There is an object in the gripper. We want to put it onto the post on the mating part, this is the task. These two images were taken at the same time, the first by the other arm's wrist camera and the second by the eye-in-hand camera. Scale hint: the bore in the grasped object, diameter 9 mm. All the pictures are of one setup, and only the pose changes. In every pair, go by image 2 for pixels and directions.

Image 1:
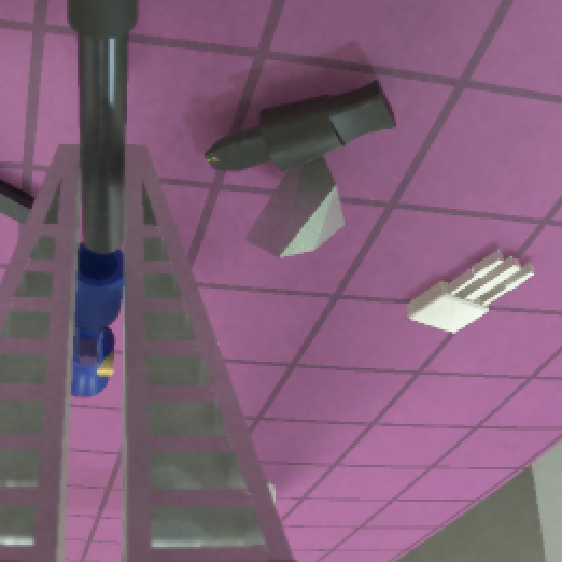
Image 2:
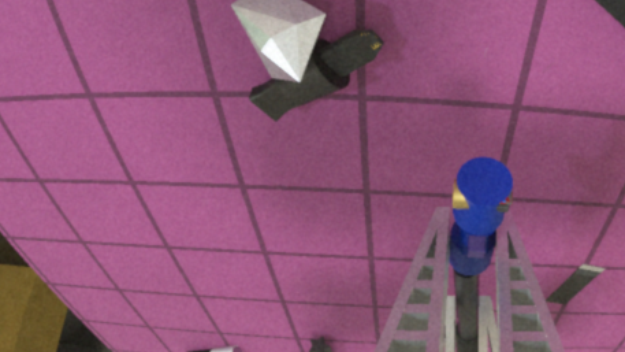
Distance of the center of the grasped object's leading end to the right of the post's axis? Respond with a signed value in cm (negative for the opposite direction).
0.12

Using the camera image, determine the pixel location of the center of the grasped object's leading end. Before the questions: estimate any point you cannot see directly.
x=469, y=255

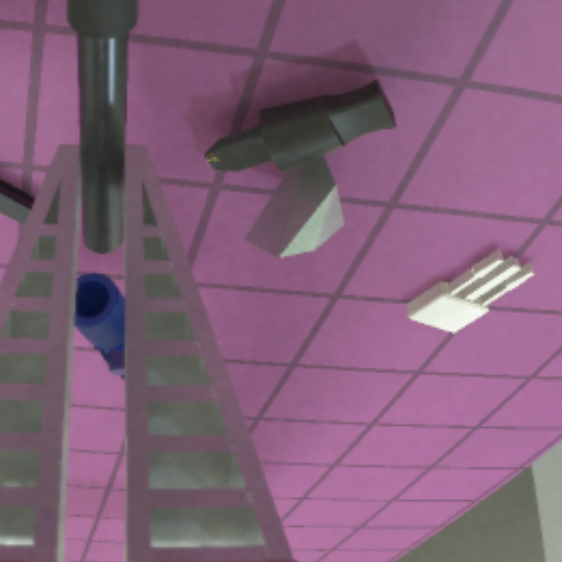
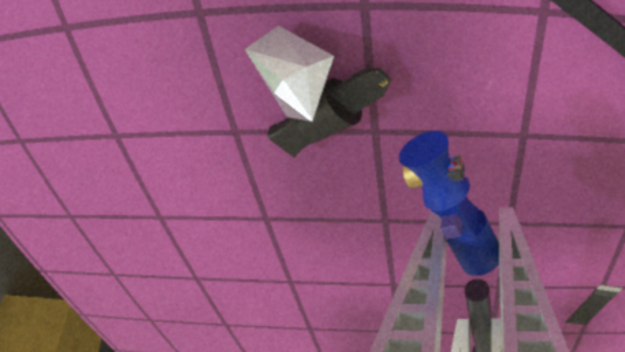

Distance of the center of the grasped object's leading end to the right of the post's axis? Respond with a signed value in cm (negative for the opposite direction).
0.28

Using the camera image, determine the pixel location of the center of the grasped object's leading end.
x=482, y=258

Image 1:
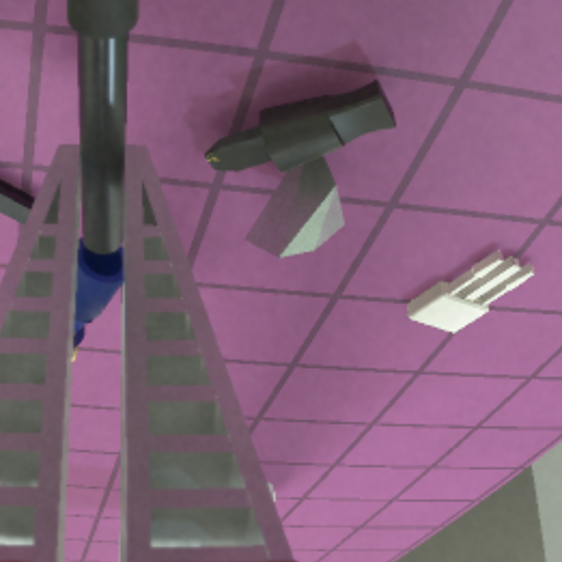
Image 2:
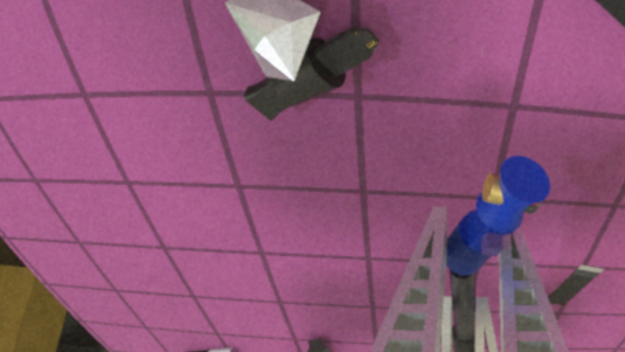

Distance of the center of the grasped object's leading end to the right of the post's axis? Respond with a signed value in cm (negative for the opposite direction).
0.01

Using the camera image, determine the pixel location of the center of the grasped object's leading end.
x=462, y=255

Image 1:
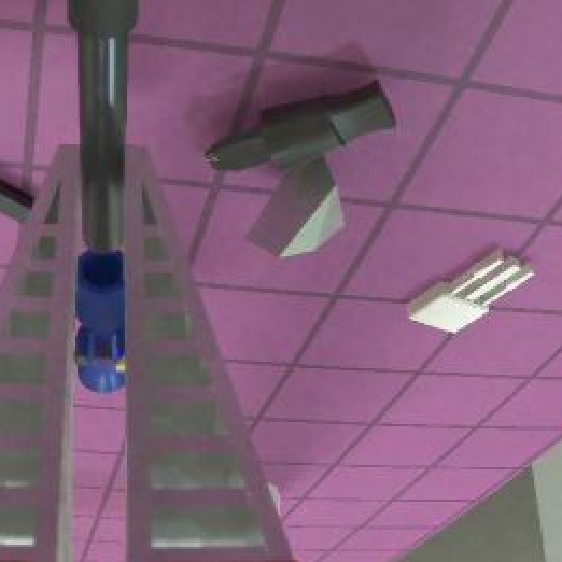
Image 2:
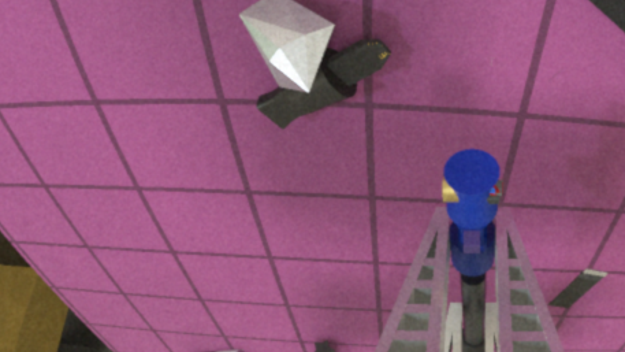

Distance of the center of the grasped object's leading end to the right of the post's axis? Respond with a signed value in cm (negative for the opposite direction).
0.00

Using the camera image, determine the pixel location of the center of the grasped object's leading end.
x=472, y=256
